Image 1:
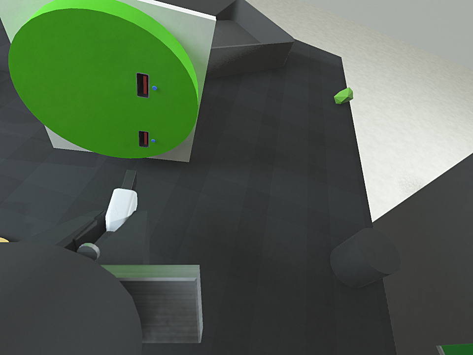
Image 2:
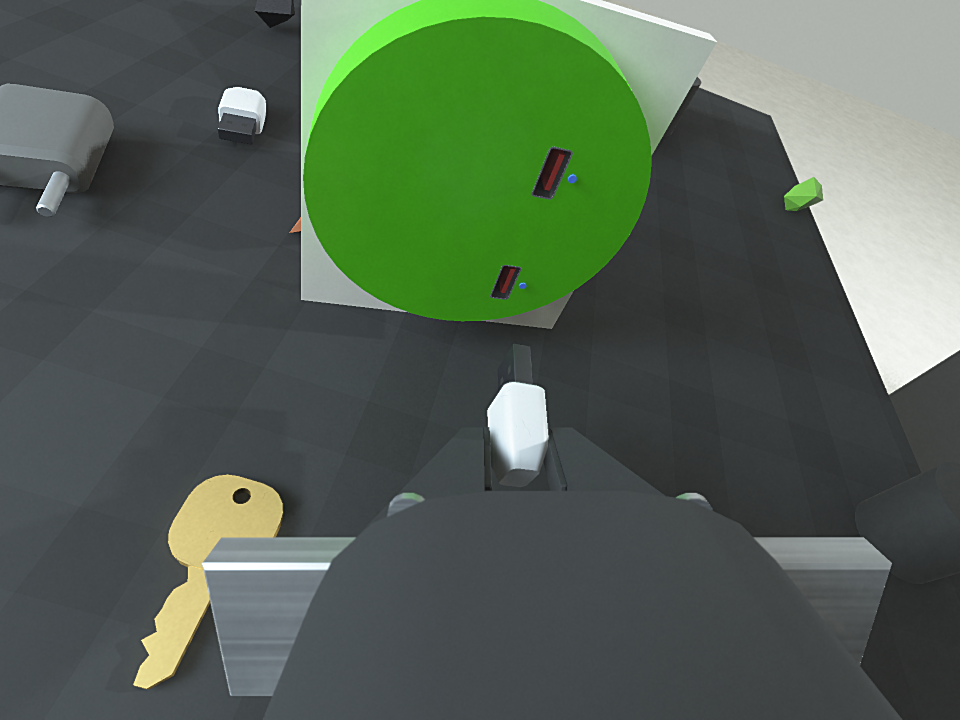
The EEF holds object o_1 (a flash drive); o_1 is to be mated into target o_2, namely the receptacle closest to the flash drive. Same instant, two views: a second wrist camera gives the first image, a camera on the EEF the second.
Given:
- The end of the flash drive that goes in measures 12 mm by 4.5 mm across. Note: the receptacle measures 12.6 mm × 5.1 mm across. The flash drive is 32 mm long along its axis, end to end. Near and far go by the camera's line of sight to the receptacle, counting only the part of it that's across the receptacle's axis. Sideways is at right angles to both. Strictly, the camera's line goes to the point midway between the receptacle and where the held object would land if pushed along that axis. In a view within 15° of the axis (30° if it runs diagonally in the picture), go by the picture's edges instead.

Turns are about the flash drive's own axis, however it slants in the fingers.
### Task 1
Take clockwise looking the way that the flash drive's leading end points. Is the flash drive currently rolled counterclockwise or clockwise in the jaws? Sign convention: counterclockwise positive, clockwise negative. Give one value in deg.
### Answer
-17

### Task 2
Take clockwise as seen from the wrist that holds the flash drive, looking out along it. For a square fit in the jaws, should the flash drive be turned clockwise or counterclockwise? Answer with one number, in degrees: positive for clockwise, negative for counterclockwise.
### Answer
-17

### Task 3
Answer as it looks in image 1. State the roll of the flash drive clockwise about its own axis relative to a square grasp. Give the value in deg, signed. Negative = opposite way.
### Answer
17

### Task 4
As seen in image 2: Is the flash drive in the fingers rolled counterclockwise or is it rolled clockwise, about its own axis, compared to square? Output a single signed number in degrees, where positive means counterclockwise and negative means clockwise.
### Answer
-17
